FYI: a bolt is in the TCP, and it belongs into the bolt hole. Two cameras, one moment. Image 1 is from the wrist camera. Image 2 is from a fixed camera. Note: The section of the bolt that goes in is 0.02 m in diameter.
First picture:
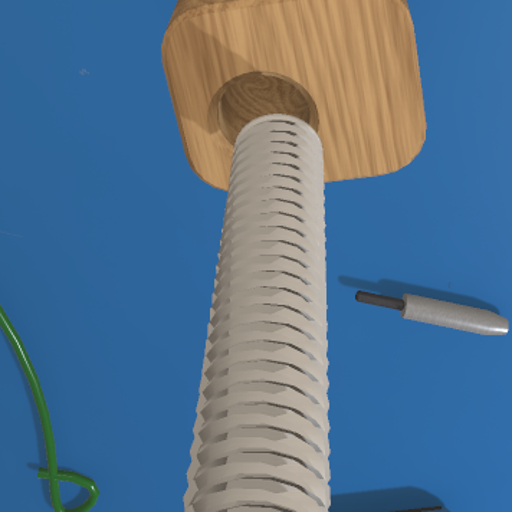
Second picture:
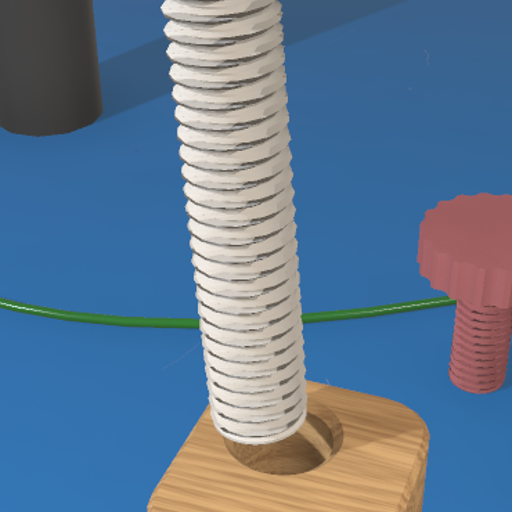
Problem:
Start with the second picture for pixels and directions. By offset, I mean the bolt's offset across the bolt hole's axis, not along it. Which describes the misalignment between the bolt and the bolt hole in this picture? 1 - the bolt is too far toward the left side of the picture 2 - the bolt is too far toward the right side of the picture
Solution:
1
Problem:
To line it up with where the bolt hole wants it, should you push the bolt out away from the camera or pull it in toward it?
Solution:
Push out
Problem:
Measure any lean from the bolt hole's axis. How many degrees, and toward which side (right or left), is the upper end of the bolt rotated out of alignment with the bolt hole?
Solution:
4° to the left
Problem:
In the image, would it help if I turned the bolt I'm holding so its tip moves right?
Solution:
No
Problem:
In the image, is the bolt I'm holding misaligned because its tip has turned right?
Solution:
Yes
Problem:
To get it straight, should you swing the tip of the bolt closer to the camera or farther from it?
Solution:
farther
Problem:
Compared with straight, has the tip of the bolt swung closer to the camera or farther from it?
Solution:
closer
